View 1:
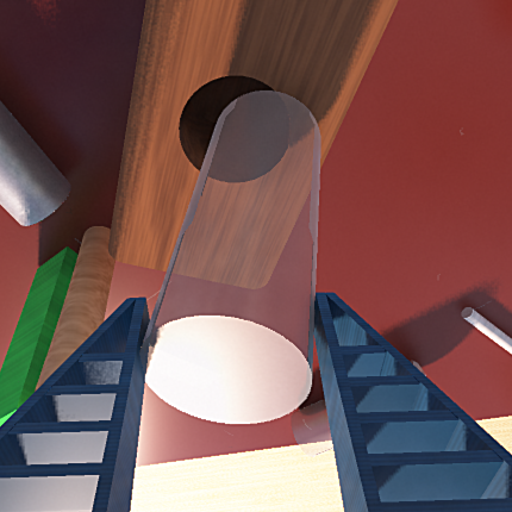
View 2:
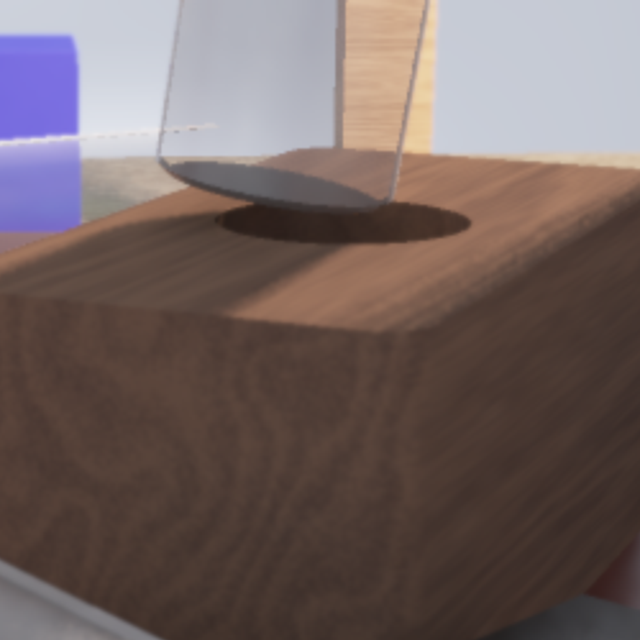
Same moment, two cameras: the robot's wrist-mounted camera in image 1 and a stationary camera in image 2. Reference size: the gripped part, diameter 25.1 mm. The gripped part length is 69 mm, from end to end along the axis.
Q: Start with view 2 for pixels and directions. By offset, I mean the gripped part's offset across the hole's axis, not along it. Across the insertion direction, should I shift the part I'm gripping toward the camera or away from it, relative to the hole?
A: I should shift it toward the camera.
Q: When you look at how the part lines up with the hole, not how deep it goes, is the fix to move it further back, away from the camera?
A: No
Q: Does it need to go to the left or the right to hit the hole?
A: right
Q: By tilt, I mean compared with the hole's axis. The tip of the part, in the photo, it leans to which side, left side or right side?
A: left
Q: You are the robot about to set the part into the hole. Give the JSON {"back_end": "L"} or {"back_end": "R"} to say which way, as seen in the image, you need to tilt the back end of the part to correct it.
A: {"back_end": "L"}
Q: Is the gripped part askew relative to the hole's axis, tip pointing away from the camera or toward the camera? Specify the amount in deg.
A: 0.5° away
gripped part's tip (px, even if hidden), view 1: [267, 142]
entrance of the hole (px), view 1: [235, 133]
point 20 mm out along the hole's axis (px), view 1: [237, 178]
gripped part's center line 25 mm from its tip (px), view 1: [255, 203]
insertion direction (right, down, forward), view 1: [-0.03, -0.73, 0.69]
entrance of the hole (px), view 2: [342, 220]
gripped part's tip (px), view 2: [273, 186]
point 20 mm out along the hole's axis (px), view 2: [347, 22]
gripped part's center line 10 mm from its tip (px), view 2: [289, 90]
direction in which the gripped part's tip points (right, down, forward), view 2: [-0.16, 0.92, 0.35]
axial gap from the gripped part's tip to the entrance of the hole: 3.2 mm
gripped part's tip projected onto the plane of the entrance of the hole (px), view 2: [272, 217]
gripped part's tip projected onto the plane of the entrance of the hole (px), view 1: [266, 136]
